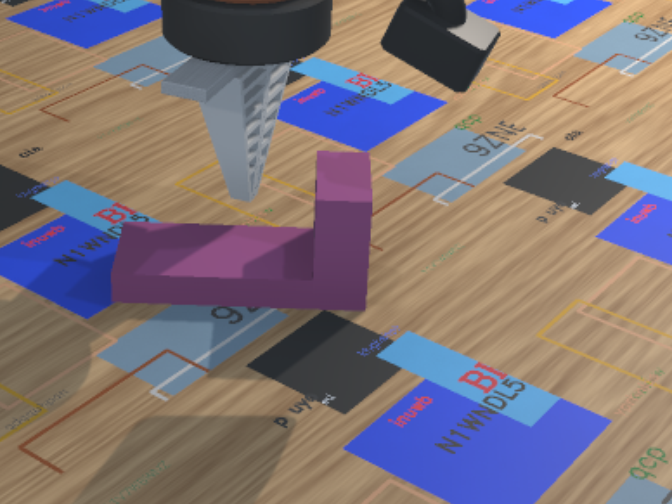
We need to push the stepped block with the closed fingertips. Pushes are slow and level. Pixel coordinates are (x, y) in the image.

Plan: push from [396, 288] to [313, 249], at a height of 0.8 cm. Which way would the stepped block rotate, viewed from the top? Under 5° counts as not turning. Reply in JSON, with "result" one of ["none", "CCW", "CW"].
{"result": "CCW"}
